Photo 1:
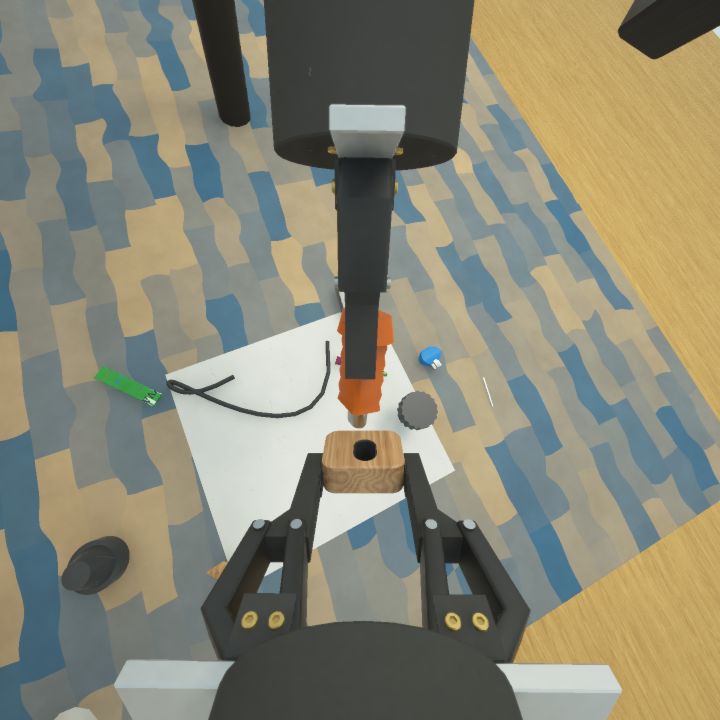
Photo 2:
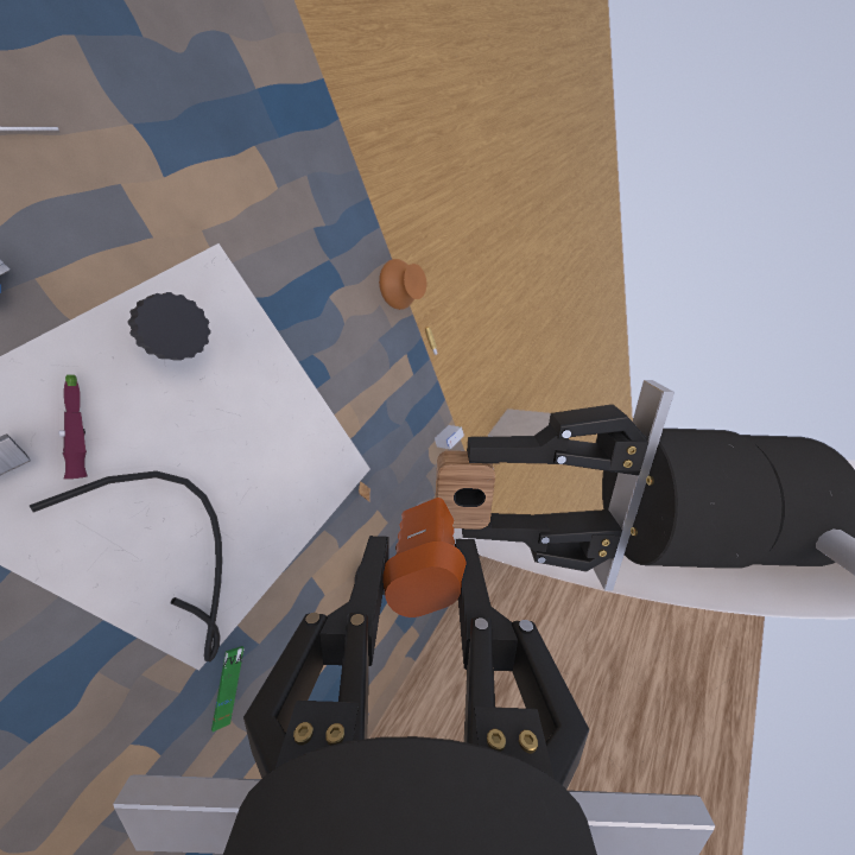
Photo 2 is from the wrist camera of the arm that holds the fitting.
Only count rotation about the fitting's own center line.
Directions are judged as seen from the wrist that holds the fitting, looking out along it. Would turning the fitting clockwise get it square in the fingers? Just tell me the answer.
yes
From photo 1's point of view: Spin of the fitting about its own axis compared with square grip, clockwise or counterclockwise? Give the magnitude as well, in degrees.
28° counterclockwise
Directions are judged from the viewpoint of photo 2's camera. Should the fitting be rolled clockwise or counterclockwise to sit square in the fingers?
clockwise
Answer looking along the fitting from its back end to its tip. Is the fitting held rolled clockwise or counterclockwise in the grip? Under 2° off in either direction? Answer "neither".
counterclockwise
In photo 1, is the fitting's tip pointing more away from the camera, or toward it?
away
